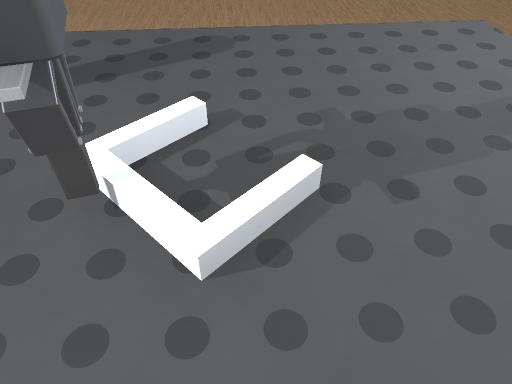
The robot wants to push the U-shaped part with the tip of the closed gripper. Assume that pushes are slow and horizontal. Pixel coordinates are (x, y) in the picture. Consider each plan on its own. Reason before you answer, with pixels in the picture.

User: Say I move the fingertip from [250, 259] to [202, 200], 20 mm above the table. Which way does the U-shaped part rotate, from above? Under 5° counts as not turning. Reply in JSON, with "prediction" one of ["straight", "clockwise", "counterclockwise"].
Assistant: Center of mass: [179, 178]
The line of the push goes through the center of mass.
That leaves almost no lever to turn it.
Answer: {"prediction": "straight"}

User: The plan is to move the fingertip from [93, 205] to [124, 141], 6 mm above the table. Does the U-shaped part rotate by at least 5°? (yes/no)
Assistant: Center of mass: [179, 178]
Looking along the push, its line passes 60 mm left of the center of mass.
Pushing on the left turns it clockwise.
Answer: yes

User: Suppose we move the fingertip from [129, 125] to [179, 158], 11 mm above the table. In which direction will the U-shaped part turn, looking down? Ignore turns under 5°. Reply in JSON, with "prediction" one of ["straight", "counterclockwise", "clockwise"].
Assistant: Center of mass: [179, 178]
Looking along the push, its line passes 17 mm left of the center of mass.
Pushing on the left turns it clockwise.
Answer: {"prediction": "clockwise"}

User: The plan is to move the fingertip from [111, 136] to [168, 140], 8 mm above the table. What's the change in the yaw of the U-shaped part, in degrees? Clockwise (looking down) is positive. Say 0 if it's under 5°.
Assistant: Center of mass: [179, 178]
Looking along the push, its line passes 56 mm left of the center of mass.
Pushing on the left turns it clockwise.
Answer: 16

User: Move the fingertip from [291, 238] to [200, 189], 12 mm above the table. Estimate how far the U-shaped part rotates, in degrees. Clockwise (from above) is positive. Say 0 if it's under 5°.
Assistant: Center of mass: [179, 178]
The line of the push goes through the center of mass.
That leaves almost no lever to turn it.
Answer: 0
